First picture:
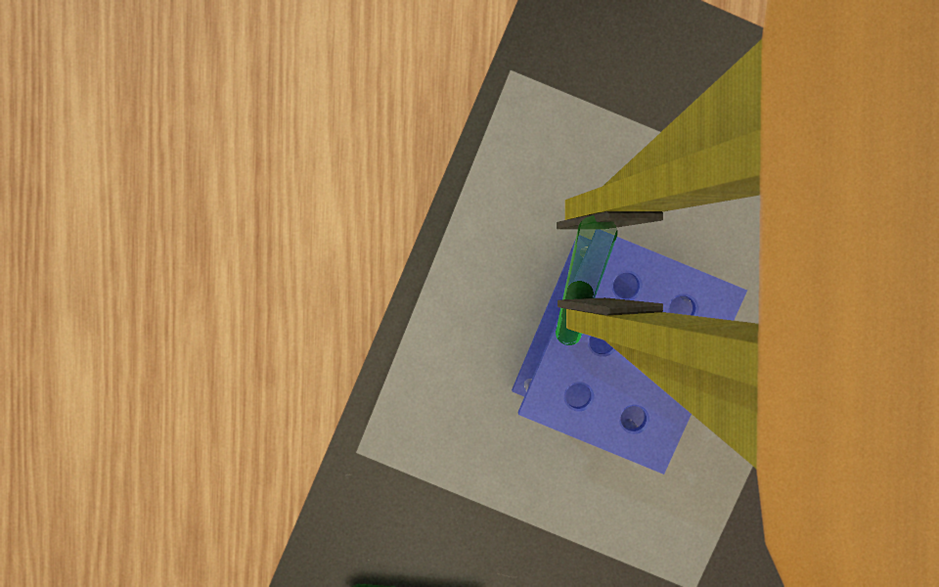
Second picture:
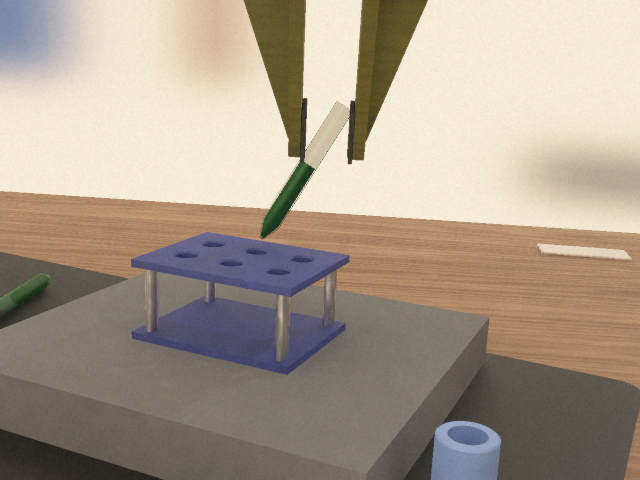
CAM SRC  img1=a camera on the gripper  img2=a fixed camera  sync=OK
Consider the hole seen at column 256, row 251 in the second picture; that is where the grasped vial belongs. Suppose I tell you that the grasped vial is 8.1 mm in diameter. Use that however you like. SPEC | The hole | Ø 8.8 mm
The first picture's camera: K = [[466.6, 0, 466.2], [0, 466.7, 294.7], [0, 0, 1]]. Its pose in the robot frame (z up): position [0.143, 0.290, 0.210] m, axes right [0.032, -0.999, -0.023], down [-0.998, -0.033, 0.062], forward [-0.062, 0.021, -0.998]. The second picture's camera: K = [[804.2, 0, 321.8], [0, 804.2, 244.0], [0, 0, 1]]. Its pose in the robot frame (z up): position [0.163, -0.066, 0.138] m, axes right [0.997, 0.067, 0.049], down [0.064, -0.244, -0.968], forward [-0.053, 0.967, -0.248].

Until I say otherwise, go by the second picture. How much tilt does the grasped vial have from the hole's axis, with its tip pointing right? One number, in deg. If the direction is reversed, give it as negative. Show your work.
Tip at (261, 238)
50 mm back along its center line: (325, 137)
If it were straight, that would be at (264, 118)
The difference has a component of 61.2 px right
At about 2.46 px/mm, that's 61.2 / 2.46 = 24.9 mm
Its tail end leans asin(24.9 / 50) = 30° that way, so its tip points left
=> -30
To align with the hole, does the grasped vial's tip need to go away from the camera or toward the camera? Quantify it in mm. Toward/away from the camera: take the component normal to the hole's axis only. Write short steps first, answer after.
The second picture: tip at (261, 238), hole at (256, 251)
The first picture: tip at (566, 341), hole at (602, 341)
Let g be the gap along the axis, d the offset away from the second picture's camera, and s the offset to the right in the second picture
s ≈ 1.7 mm
In the second picture it looks 5.5 mm out along the axis: 0.97 g + 0.26 d = 5.5
In the first picture it looks -9.9 mm out along the axis: 0.3 g - 0.76 d - 0.57 s = -9.9
Solving: g = 2.3 mm, d = 12.7 mm
=> toward, 12.7 mm
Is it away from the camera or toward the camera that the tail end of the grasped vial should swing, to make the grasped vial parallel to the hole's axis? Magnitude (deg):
toward, 1°
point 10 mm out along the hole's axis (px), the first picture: (611, 346)
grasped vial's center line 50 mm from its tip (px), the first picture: (587, 267)
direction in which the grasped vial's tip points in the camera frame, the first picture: [0.09, 0.44, 0.89]
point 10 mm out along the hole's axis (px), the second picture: (257, 227)
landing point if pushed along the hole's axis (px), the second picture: (261, 243)
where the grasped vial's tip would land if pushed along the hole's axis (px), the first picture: (564, 340)
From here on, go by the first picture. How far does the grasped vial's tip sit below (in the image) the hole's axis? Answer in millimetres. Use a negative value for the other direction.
-0.4
